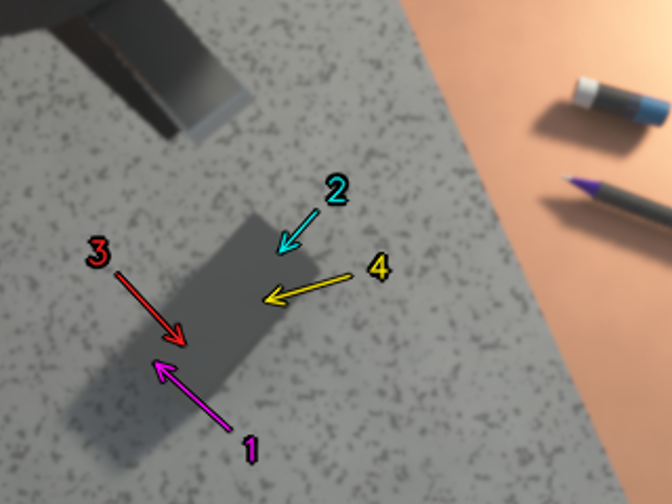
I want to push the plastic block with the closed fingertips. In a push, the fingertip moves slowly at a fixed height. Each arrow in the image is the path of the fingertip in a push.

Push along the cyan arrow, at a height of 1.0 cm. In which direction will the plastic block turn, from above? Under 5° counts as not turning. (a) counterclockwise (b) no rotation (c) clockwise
b
